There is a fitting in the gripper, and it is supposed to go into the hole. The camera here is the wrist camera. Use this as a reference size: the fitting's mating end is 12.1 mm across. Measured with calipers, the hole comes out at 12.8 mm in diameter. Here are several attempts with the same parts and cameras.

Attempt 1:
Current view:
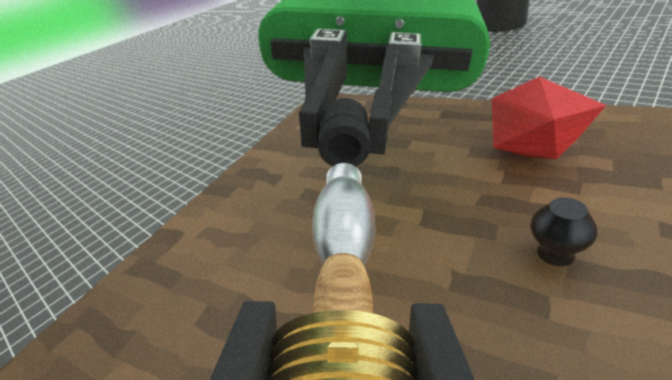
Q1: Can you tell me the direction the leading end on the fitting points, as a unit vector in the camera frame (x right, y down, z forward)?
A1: [0.02, -0.65, 0.76]

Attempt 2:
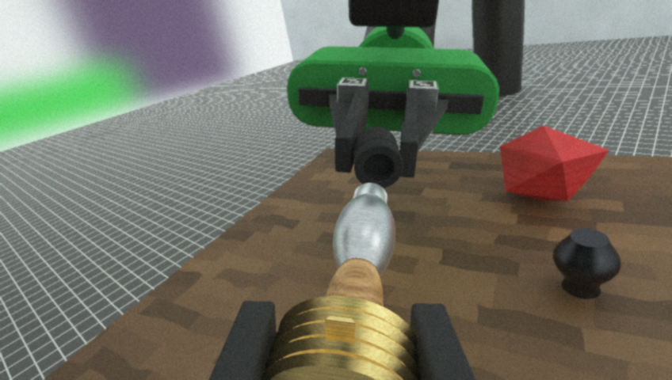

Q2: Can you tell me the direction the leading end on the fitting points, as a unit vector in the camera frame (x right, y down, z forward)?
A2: [0.16, -0.52, 0.84]

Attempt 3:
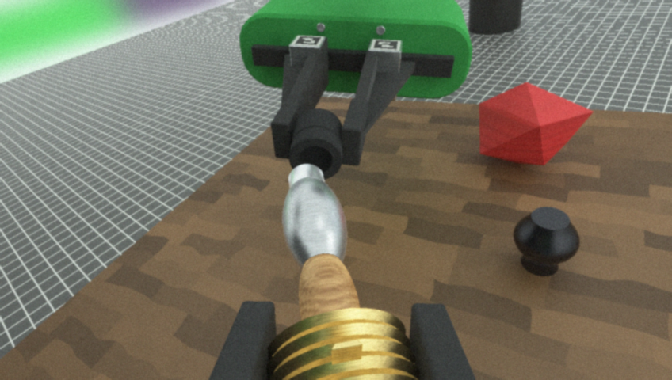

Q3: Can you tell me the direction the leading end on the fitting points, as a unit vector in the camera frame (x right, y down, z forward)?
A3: [-0.17, -0.64, 0.75]

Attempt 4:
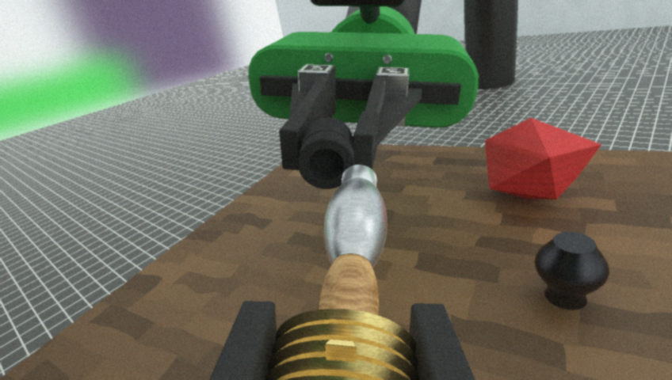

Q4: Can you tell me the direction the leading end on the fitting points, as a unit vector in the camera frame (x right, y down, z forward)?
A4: [0.10, -0.64, 0.76]

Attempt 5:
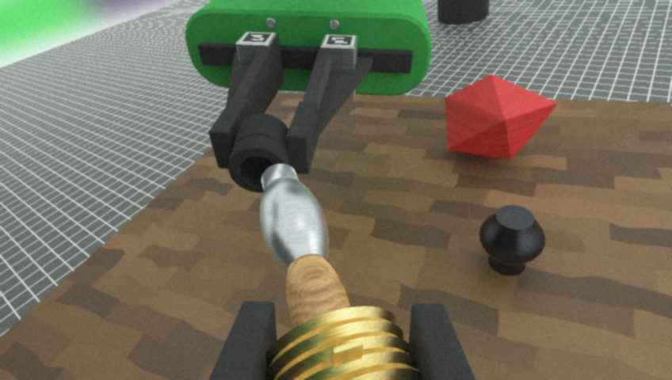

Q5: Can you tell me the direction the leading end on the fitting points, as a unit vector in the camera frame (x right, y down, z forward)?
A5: [-0.30, -0.64, 0.70]

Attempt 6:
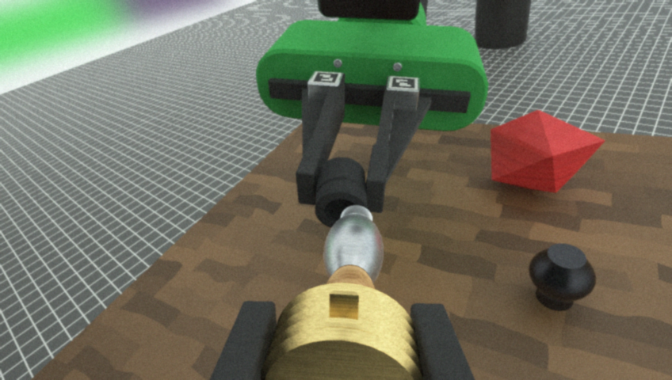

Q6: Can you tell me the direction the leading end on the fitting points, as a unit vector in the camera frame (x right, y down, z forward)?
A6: [0.09, -0.37, 0.92]
